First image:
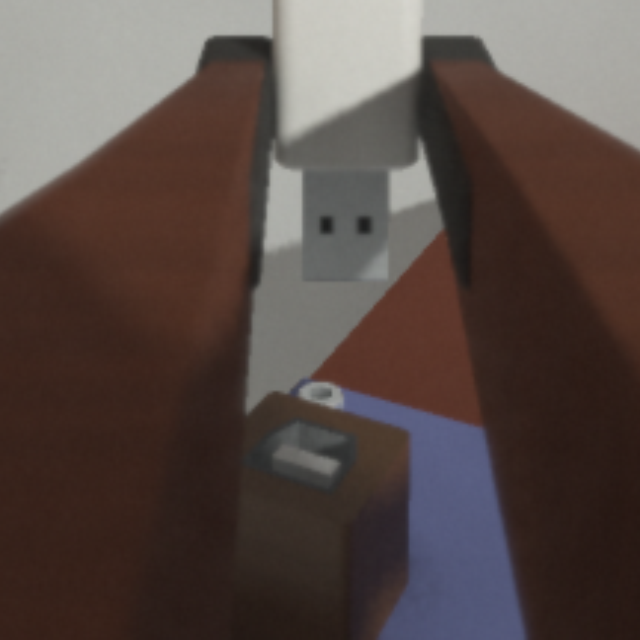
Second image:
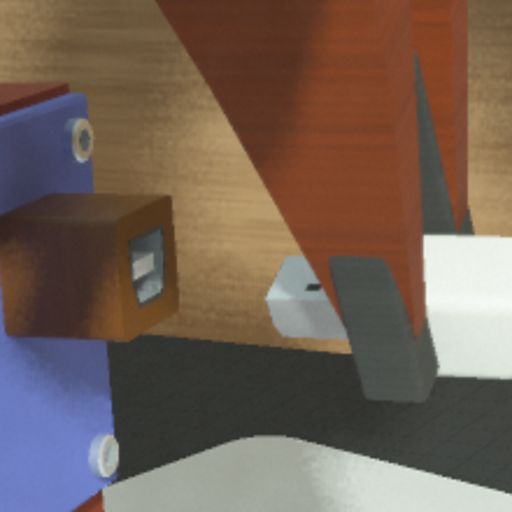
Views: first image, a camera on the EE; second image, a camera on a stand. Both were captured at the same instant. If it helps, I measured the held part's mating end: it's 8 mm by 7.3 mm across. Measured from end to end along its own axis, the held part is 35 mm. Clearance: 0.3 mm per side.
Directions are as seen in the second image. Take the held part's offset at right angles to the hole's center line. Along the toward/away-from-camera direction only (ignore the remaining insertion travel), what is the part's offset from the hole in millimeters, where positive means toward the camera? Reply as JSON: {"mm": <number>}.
{"mm": 1.8}
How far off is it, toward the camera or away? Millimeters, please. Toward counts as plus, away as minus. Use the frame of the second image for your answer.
+1.8 mm
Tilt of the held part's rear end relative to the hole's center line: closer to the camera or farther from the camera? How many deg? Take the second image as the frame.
0°
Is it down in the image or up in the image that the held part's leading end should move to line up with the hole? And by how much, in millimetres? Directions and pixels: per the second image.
Up, 3.4 mm
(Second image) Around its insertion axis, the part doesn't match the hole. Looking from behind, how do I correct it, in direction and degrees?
Clockwise by 27°
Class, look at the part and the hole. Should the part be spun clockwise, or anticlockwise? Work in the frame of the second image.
clockwise
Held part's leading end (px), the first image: (343, 264)
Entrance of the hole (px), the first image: (306, 452)
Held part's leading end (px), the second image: (281, 299)
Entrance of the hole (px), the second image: (148, 266)
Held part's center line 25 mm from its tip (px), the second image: (476, 306)
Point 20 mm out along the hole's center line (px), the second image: (294, 271)
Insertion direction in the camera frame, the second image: [-0.94, -0.02, 0.34]
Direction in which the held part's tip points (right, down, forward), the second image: [-0.94, -0.02, 0.34]
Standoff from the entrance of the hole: 19.1 mm
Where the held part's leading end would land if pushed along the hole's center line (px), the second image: (141, 293)
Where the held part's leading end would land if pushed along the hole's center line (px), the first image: (342, 443)
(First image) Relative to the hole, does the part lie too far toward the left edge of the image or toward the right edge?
It lies too far toward the right edge.
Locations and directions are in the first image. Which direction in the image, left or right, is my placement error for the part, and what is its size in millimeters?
Right, 3.6 mm
